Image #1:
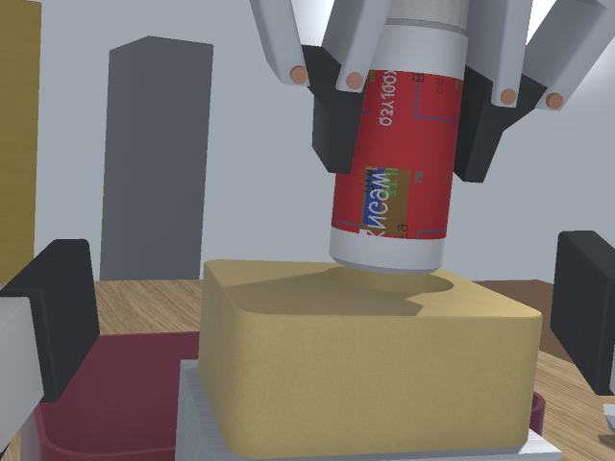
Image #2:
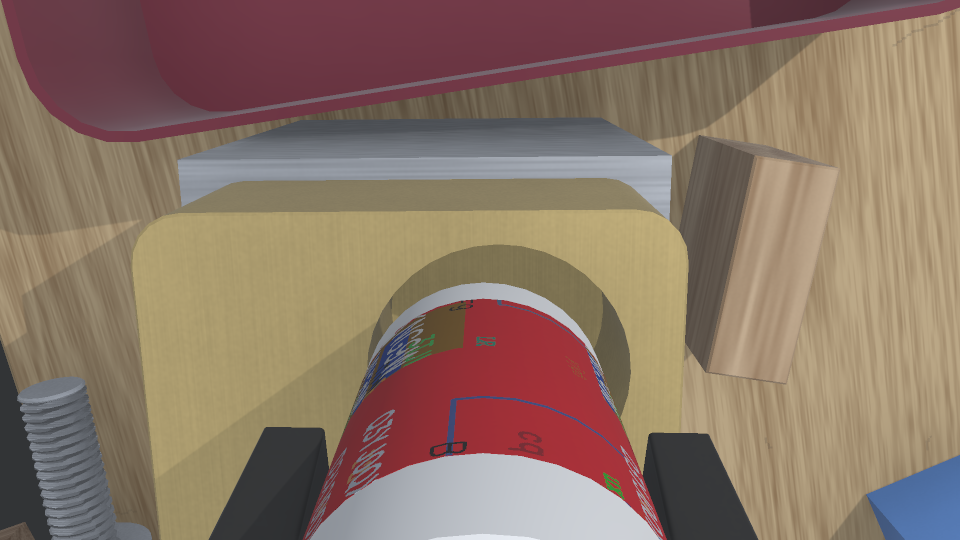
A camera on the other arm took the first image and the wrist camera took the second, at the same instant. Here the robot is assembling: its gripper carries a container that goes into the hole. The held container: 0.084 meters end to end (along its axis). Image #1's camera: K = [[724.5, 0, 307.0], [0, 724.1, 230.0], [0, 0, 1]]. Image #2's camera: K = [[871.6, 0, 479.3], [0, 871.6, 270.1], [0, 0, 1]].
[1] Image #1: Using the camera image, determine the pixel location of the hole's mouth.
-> (388,278)
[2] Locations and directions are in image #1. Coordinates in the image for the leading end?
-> (384,264)
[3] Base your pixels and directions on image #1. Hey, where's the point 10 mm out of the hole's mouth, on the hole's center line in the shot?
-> (391,246)
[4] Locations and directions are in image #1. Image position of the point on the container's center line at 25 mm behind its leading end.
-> (392,184)
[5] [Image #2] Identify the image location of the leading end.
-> (484,393)
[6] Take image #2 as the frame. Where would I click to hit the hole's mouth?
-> (498,373)
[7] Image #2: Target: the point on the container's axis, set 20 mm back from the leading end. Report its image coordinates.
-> (484,451)
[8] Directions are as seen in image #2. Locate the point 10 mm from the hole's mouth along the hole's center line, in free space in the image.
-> (499,397)
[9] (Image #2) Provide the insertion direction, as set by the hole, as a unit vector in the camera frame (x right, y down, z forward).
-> [0.01, -0.24, 0.97]
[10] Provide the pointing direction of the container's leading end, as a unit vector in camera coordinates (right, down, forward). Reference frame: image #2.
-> [0.00, -0.24, 0.97]
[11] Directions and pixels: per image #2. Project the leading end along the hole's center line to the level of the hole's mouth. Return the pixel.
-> (484,382)
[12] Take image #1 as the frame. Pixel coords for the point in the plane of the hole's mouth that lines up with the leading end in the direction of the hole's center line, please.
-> (383,279)
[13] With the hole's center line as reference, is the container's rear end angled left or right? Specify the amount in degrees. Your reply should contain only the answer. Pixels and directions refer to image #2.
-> 0 degrees
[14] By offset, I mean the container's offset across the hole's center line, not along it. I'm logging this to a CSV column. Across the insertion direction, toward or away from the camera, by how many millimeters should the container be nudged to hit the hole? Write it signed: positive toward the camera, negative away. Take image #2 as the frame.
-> 1
